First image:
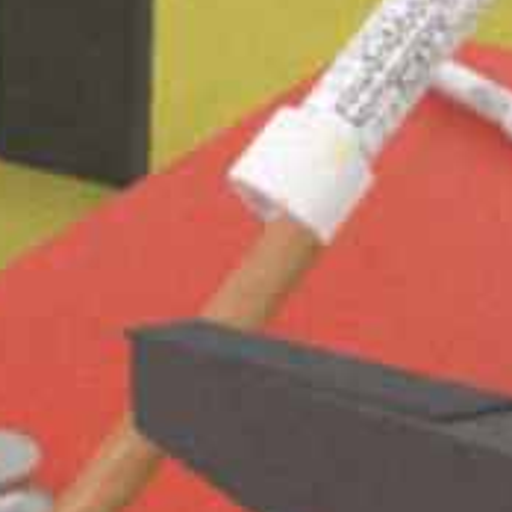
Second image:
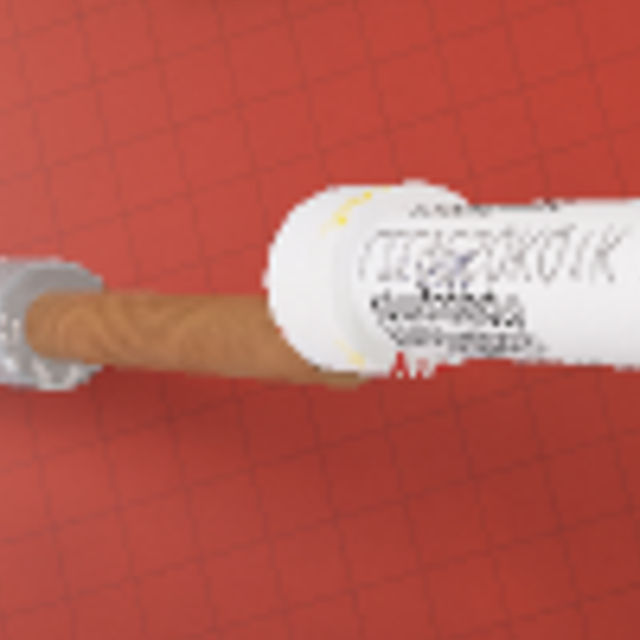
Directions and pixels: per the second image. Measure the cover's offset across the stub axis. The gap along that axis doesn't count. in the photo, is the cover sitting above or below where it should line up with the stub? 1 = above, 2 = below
1
